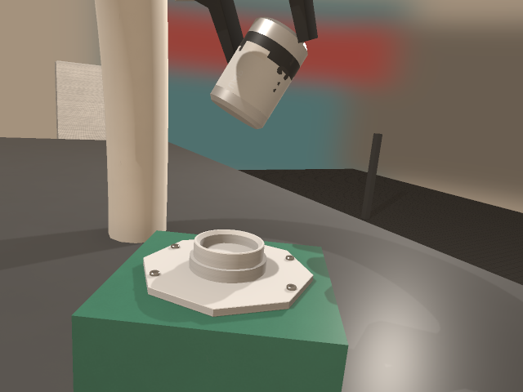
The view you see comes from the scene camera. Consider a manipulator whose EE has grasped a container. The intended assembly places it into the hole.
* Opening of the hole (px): (229, 240)
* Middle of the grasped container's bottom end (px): (234, 114)
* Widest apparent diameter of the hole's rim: 58 px
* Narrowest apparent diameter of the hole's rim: 20 px
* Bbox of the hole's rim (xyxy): [200, 231, 258, 251]
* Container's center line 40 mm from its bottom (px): (277, 45)
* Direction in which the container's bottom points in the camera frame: [-0.53, 0.85, 0.06]

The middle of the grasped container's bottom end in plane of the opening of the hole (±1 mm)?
No
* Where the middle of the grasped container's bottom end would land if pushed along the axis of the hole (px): (225, 242)
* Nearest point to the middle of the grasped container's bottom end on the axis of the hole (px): (238, 114)
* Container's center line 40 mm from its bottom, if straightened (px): (240, 29)

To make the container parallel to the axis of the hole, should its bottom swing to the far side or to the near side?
Far side

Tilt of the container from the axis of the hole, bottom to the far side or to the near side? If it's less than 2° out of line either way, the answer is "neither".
Near side

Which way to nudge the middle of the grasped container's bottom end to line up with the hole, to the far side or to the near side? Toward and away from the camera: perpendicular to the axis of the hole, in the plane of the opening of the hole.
Far side

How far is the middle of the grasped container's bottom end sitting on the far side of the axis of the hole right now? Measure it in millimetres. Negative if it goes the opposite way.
-4.1

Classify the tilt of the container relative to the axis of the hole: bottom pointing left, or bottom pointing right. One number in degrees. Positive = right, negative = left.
-28
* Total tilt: 28°
